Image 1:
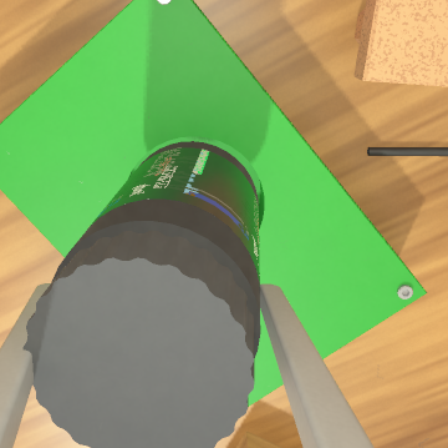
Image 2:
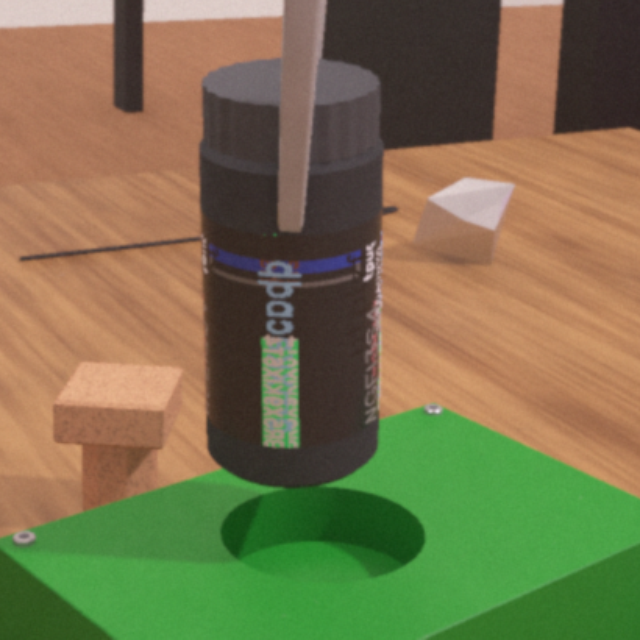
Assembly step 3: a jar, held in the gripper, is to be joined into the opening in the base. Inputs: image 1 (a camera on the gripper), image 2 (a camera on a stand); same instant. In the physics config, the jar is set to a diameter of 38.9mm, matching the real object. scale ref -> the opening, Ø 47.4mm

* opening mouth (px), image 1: (193, 205)
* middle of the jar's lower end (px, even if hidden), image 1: (192, 204)
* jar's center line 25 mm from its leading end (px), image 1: (182, 233)
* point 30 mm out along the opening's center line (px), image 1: (191, 240)
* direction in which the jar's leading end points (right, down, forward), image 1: [0.17, -0.27, 0.95]
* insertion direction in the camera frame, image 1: [0.09, -0.30, 0.95]
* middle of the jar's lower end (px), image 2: (292, 448)
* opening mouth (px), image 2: (323, 531)
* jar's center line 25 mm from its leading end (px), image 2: (292, 349)
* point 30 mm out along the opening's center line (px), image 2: (327, 411)
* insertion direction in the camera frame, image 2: [-0.04, 0.96, 0.27]
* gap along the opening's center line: 20.5 mm
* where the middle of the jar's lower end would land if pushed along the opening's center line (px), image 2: (290, 530)
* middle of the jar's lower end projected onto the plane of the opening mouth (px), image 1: (193, 184)

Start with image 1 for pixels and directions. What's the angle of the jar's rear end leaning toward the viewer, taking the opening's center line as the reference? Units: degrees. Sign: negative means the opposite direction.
1

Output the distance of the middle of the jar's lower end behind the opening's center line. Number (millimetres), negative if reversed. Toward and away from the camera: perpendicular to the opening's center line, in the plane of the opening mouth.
-7.6

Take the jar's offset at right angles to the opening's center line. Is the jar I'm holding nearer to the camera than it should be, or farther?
It's nearer than it should be.

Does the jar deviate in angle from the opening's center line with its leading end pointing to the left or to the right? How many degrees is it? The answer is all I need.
right, 5°

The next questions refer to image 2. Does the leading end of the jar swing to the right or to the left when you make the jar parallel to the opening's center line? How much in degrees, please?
left, 2°

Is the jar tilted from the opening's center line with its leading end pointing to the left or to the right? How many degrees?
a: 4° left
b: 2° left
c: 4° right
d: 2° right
d
